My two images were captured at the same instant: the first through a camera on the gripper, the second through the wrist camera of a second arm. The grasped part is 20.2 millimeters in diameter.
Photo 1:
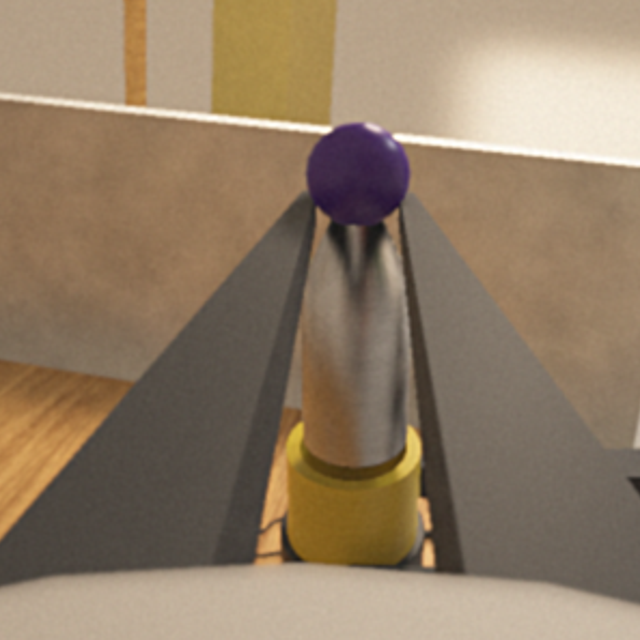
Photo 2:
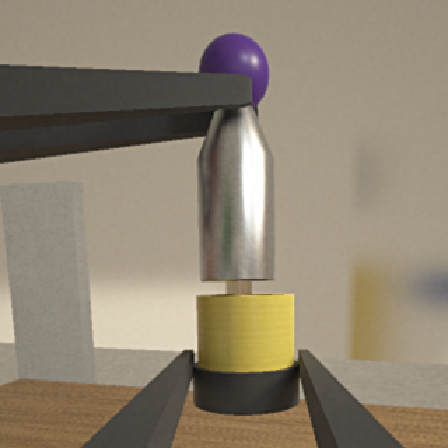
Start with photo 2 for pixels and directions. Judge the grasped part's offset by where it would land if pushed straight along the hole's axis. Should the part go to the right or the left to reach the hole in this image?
The right

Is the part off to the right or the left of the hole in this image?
The left
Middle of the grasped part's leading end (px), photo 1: [355, 434]
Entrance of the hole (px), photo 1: [353, 445]
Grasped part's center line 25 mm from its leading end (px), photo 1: [356, 316]
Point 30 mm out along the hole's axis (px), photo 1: [355, 304]
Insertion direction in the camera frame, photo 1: [-0.01, 0.96, 0.27]
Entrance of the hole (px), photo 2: [244, 294]
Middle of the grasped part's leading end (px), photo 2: [237, 281]
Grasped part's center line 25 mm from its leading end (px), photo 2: [236, 184]
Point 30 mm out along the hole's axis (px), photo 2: [243, 179]
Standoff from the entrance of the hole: 3.6 mm
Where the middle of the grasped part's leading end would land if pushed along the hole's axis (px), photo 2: [238, 294]
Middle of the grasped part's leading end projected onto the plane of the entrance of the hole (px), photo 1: [354, 451]
